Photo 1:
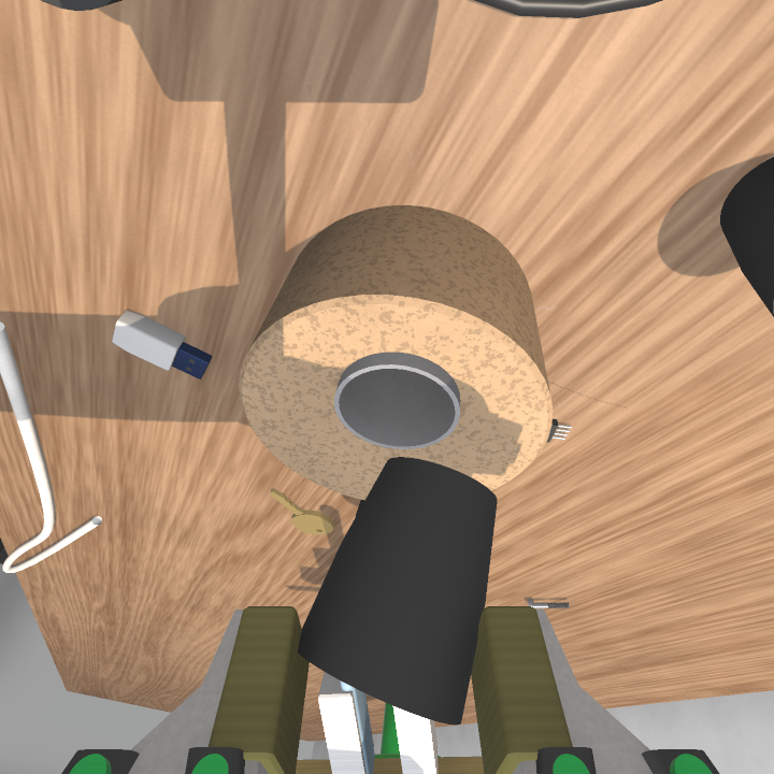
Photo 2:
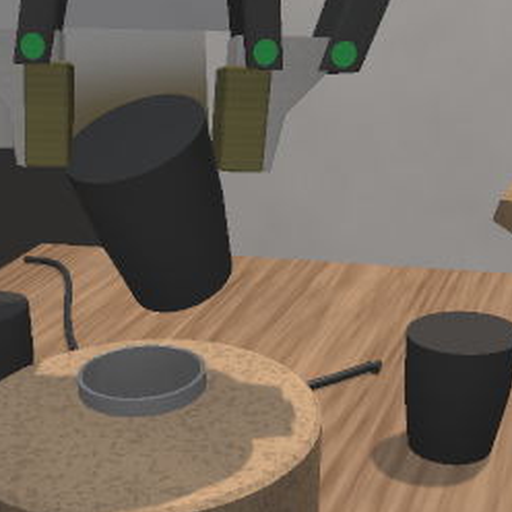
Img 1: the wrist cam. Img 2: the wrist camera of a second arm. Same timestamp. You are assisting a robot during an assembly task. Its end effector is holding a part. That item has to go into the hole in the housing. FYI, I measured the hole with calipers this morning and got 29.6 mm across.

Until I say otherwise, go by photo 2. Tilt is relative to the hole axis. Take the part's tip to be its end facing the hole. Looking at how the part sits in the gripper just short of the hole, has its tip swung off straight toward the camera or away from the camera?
Its tip has swung 17° away from the camera.
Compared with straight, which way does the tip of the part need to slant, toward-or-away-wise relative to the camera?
Toward the camera
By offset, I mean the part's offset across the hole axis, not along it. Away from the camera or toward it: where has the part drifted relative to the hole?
Away from it
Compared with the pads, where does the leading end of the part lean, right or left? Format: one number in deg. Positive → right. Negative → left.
21
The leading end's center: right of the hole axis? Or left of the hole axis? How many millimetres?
12 mm right
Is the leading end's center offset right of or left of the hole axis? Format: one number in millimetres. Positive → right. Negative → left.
12
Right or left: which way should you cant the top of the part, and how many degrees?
Right, 14 degrees
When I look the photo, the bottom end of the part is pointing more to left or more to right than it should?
right
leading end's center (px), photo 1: (439, 483)
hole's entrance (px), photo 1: (396, 411)
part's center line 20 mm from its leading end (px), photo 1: (408, 579)
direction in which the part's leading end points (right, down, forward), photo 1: [0.35, -0.83, 0.42]
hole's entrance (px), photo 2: (140, 370)
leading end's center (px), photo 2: (182, 277)
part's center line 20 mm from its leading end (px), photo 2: (157, 207)
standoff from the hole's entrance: 22 mm
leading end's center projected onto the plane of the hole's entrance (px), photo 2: (186, 361)
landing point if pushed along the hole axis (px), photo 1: (443, 406)
